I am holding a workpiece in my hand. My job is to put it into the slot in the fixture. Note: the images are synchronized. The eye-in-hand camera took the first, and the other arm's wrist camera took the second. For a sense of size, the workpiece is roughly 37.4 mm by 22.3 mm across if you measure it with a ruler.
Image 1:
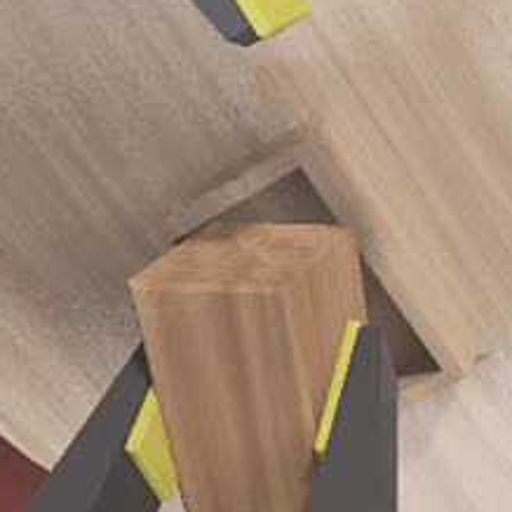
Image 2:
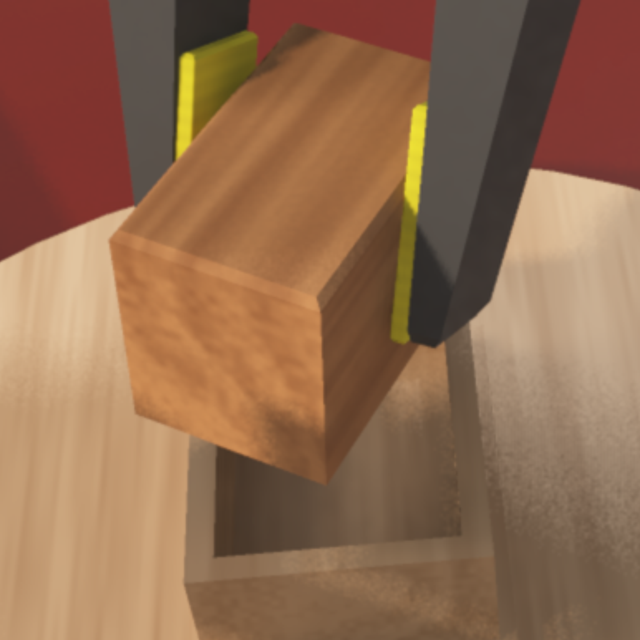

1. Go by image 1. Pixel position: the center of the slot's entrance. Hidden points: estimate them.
(311, 308)
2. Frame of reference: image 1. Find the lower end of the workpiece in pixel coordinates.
(304, 333)
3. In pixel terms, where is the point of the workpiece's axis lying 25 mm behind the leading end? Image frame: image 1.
(234, 408)
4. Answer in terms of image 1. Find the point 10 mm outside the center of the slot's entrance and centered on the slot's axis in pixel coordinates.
(292, 331)
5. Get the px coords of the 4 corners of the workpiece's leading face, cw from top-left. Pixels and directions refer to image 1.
(221, 226), (351, 229), (379, 431), (261, 426)
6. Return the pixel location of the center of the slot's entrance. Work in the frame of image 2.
(332, 405)
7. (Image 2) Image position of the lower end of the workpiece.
(313, 337)
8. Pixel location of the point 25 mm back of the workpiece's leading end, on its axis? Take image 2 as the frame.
(306, 156)
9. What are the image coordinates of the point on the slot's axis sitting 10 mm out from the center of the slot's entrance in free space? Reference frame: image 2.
(322, 340)
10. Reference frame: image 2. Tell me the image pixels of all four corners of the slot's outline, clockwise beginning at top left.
(220, 291), (437, 270), (462, 535), (213, 557)
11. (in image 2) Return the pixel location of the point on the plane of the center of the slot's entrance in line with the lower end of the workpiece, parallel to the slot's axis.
(323, 397)
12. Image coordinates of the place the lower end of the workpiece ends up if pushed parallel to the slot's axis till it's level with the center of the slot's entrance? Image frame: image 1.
(320, 311)
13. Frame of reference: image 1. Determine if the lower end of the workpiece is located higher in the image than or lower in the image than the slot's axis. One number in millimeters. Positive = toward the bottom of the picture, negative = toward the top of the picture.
0.6
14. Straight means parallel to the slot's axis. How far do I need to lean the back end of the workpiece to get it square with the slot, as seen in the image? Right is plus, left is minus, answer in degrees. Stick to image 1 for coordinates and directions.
5.0°
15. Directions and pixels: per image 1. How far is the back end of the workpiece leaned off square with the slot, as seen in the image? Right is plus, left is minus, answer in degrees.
-5.0°
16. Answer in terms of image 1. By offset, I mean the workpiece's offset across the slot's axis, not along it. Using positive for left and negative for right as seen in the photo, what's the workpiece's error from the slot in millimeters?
-1.5 mm
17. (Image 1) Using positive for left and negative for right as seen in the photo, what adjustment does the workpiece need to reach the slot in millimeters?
+1.5 mm
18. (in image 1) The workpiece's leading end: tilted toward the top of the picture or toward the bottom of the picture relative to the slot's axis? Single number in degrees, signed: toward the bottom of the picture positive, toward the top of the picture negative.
-1.2
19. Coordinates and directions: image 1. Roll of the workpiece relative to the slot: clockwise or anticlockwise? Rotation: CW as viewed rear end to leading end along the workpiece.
clockwise
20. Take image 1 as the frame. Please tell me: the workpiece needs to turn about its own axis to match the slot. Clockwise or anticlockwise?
anticlockwise
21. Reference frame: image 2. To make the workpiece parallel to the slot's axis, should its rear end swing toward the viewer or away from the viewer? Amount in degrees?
away, 1.8 deg
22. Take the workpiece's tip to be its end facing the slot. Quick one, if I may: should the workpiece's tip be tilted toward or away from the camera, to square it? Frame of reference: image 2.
Toward
